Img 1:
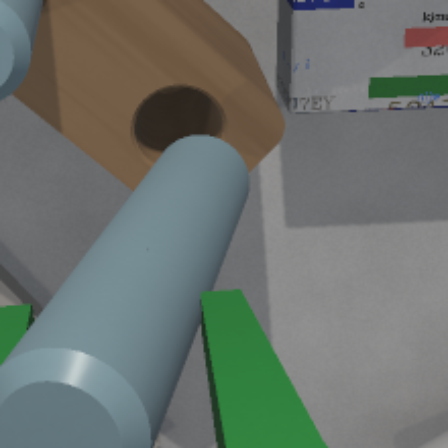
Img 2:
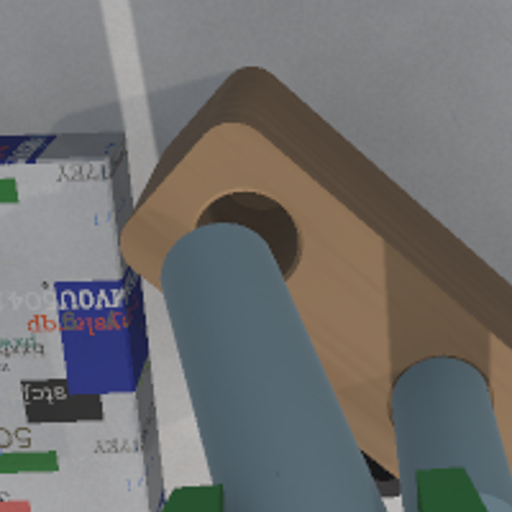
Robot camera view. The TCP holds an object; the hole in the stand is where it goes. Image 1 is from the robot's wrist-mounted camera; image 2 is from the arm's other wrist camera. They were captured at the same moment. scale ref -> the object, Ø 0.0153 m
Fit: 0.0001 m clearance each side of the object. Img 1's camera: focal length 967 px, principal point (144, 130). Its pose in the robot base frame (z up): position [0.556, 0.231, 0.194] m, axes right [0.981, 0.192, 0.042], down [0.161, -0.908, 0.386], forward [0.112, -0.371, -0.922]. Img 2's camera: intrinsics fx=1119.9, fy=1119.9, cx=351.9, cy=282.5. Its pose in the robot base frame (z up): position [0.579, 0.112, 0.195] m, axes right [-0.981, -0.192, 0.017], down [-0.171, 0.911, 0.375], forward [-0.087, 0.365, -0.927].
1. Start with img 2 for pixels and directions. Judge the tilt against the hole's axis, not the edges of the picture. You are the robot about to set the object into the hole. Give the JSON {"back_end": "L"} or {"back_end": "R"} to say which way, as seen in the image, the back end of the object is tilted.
{"back_end": "R"}
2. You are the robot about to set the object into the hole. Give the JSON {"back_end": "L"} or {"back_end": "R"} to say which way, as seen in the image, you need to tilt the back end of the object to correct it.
{"back_end": "L"}
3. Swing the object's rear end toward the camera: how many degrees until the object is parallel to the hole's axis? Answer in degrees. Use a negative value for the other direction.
5
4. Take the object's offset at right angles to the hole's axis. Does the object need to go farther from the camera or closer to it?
Farther from the camera, by 1 mm.
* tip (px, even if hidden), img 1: (203, 178)
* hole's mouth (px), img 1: (179, 130)
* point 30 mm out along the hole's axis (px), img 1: (194, 210)
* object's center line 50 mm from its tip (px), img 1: (132, 305)
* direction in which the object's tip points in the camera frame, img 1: [0.21, -0.24, 0.95]
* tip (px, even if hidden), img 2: (215, 267)
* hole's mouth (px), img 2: (245, 243)
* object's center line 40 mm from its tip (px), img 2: (281, 452)
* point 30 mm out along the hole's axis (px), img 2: (228, 327)
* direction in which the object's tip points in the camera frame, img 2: [-0.27, -0.49, 0.83]
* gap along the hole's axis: 15 mm
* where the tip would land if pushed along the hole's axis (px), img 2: (225, 229)
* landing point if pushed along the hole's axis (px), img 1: (195, 140)
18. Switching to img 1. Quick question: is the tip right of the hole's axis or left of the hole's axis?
right
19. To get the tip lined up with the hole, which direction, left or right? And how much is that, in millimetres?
left, 2 mm
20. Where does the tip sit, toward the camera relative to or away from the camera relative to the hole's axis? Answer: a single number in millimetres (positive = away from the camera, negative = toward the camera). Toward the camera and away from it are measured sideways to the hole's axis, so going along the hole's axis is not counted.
3
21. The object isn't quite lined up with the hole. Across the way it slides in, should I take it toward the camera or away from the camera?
toward
